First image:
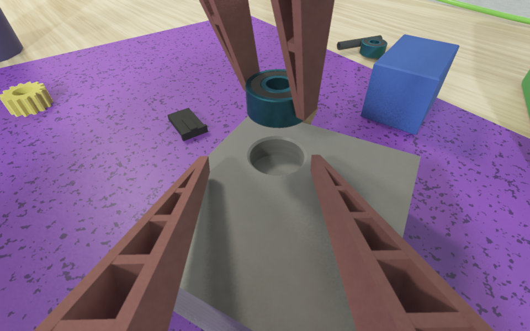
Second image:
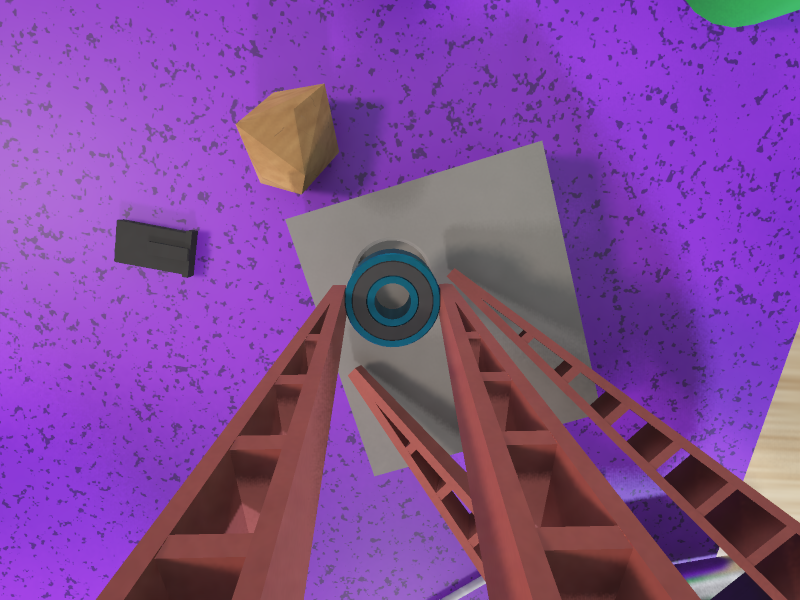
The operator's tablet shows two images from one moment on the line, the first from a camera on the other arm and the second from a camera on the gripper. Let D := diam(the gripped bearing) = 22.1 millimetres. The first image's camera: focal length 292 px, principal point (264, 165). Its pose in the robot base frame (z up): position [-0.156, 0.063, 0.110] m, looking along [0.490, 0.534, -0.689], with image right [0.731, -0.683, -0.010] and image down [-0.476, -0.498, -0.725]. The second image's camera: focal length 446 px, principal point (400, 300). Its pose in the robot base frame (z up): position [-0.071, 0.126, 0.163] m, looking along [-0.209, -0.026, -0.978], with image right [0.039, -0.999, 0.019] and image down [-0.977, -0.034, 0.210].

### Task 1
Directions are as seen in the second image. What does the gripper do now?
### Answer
It's lined up and straight, so guide it straight in.
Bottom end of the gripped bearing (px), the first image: (277, 109)
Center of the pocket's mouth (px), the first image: (276, 154)
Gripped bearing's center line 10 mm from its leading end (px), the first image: (278, 83)
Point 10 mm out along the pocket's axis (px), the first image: (277, 134)
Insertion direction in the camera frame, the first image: [0.01, 0.72, 0.69]
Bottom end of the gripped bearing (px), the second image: (392, 292)
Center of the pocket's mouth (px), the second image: (392, 278)
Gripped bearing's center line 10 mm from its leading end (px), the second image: (392, 301)
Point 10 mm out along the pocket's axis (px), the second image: (392, 284)
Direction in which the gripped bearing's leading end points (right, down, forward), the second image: [-0.02, -0.21, 0.98]
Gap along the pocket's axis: 2.13 cm
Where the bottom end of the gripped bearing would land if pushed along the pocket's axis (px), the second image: (392, 278)
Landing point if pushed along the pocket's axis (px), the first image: (276, 154)
